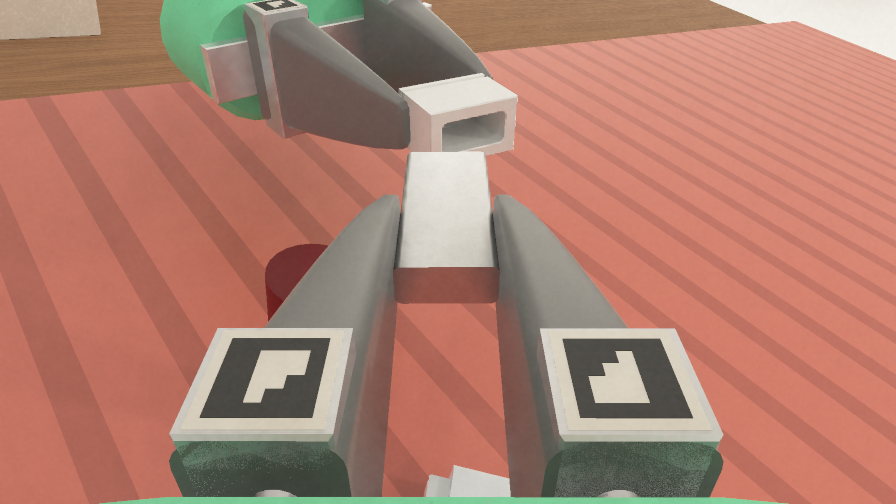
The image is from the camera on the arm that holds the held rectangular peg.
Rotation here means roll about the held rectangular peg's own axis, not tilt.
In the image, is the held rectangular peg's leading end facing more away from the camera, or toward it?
Away
